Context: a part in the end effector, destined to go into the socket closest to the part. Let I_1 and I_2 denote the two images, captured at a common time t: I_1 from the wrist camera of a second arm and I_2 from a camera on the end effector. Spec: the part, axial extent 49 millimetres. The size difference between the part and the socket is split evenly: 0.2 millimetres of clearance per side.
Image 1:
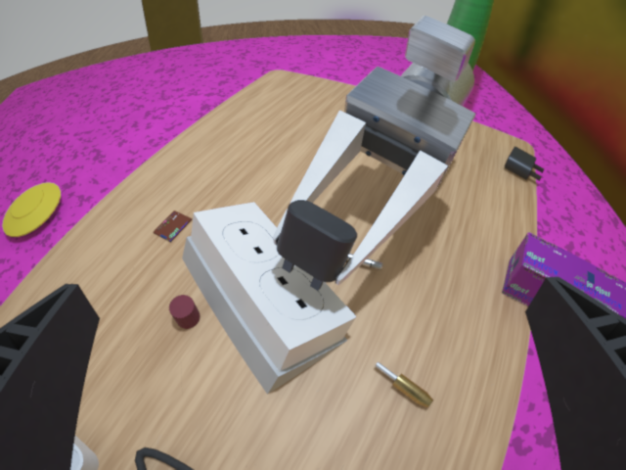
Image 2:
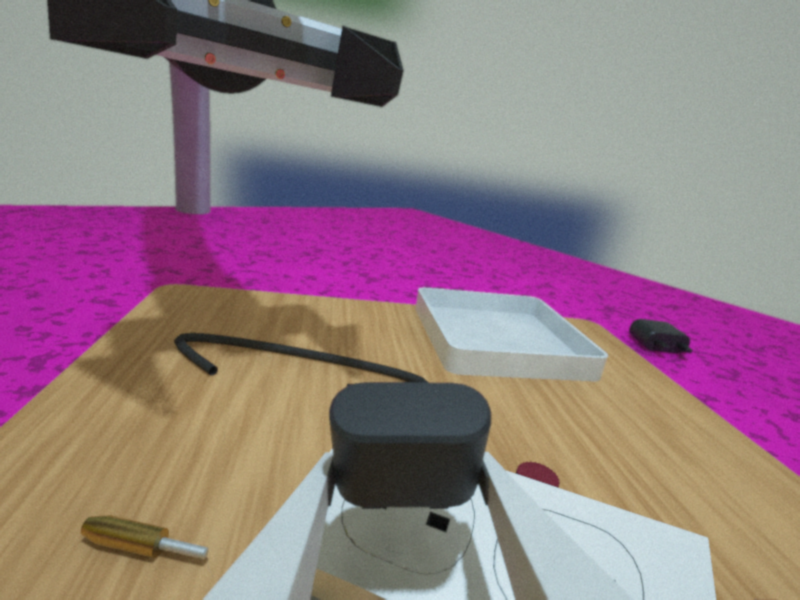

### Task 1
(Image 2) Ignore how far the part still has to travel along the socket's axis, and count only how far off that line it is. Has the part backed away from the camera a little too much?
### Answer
No
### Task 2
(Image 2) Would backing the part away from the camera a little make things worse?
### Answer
No
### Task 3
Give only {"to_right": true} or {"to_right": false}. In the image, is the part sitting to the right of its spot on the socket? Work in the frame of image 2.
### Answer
{"to_right": false}
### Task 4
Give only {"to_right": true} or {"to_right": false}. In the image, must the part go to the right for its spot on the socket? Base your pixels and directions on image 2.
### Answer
{"to_right": true}
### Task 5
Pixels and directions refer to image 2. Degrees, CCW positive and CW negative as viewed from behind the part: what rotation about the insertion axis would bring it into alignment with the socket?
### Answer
-22°
